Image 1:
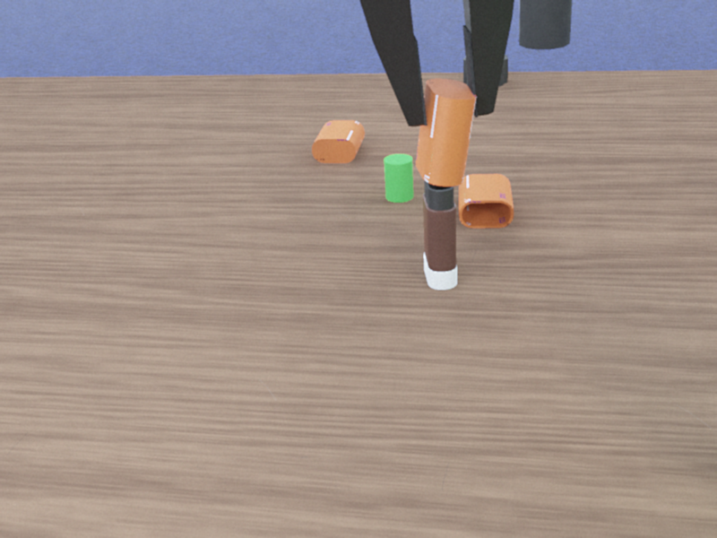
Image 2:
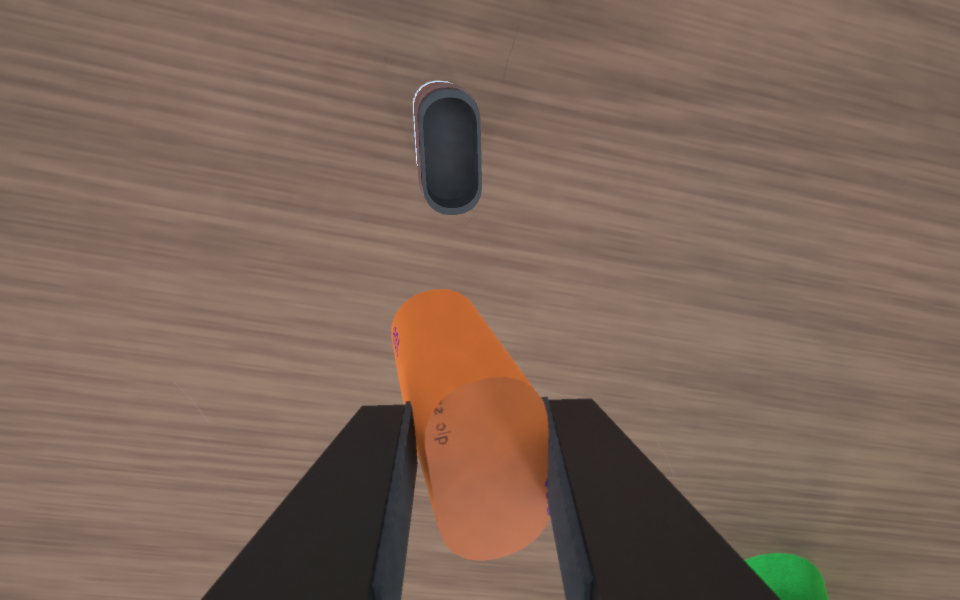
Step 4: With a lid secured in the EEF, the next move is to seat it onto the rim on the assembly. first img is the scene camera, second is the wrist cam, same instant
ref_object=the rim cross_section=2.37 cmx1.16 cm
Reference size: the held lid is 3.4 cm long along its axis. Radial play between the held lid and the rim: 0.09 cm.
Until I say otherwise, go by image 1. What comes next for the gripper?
Swing the lid's tail end 8° left and 2° towards the camera, pivoting on its leading end. Twist it 5° clockwise, as seen from its tail end. Move the lid 35 mm away from the camera. Then push it straight on.
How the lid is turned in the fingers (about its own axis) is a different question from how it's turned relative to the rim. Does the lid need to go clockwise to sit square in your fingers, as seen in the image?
Yes
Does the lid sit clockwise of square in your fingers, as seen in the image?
No
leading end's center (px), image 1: [438, 173]
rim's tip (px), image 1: [438, 180]
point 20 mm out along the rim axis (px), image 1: [437, 138]
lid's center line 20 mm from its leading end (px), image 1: [445, 125]
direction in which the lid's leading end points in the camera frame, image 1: [-0.09, 0.88, 0.46]
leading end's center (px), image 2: [440, 361]
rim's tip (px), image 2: [451, 154]
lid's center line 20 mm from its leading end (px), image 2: [466, 416]
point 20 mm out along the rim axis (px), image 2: [459, 170]
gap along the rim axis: 18 mm
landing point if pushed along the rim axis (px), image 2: [436, 322]
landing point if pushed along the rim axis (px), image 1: [439, 214]
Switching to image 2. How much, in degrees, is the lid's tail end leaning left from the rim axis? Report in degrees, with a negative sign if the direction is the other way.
-9
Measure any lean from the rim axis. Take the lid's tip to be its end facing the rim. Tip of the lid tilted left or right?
Left
